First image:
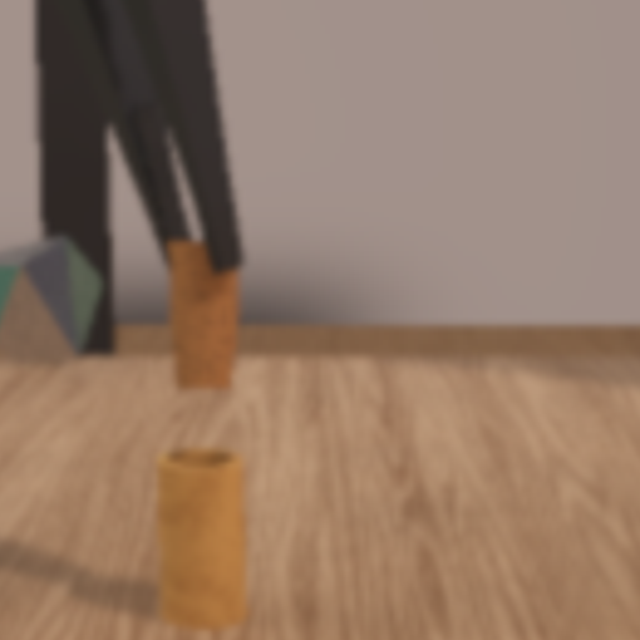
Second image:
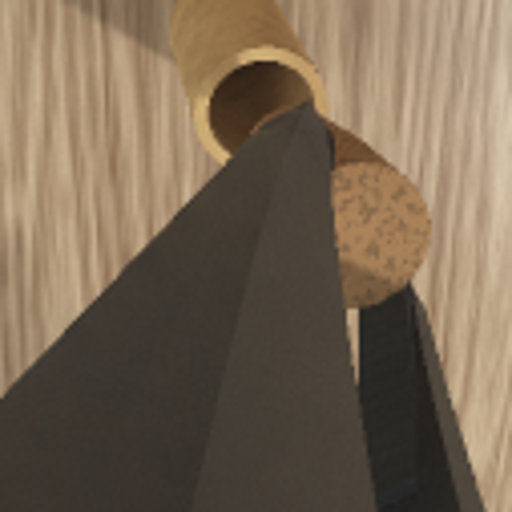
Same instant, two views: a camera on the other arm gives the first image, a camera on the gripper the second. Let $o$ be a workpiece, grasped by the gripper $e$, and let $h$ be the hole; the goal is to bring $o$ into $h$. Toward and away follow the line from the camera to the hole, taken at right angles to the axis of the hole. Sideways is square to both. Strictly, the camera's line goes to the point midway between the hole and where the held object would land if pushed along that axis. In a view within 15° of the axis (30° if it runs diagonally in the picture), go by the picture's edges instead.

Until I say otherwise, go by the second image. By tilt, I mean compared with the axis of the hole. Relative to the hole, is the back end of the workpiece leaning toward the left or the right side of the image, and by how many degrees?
Toward the right side, 5 degrees

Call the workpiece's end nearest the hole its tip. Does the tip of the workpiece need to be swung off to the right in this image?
Yes.

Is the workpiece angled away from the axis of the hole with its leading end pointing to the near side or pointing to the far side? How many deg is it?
Far side, 8 degrees

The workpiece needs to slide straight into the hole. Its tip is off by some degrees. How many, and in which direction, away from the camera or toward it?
8 degrees, away from the camera.

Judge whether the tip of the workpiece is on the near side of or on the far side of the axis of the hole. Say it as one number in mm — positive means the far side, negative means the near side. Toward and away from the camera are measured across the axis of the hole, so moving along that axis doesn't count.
0

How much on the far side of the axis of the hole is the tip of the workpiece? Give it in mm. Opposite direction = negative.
0
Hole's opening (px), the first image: (199, 458)
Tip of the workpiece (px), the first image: (203, 387)
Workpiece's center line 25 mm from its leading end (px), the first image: (204, 269)
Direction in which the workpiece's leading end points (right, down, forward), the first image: [-0.02, 0.99, -0.11]
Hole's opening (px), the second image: (261, 111)
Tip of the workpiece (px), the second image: (291, 152)
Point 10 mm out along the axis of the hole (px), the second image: (274, 142)
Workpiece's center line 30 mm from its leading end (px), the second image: (355, 233)
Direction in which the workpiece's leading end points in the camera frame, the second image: [-0.20, -0.27, 0.94]
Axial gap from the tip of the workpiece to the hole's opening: 15 mm
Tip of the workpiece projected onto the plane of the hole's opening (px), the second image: (270, 105)
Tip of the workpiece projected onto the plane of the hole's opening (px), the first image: (205, 457)
